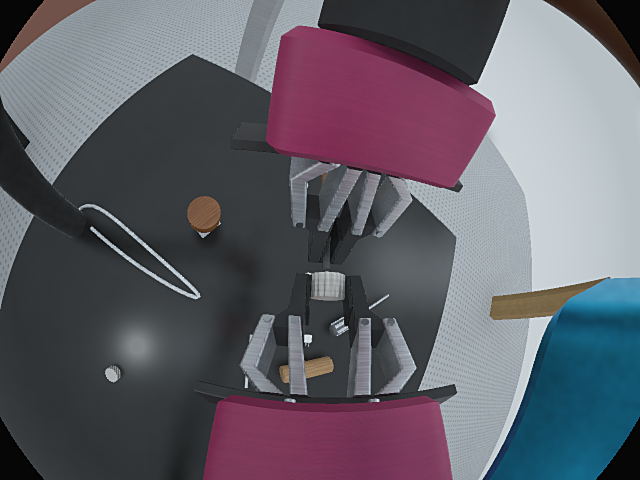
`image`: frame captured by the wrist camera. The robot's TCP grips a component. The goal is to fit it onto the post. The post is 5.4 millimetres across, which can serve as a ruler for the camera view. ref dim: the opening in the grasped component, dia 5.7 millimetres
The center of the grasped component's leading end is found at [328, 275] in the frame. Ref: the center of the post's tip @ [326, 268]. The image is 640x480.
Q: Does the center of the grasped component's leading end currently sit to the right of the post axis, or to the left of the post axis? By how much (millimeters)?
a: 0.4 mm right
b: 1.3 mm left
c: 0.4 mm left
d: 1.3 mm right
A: d
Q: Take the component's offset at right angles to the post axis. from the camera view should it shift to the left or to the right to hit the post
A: to the left
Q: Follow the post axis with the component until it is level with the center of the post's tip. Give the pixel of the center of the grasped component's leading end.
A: [328, 267]
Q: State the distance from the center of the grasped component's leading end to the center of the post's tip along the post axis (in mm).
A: 5.9 mm
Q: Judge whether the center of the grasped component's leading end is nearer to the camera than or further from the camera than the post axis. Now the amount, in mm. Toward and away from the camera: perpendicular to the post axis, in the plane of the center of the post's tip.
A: Hard to tell from this view: probably between 6.0 mm nearer and 5.0 mm further. A closer look or another angle would help.
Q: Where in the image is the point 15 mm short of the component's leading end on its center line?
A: [327, 296]
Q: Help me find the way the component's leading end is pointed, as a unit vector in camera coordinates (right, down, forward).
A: [0.04, -0.93, 0.37]
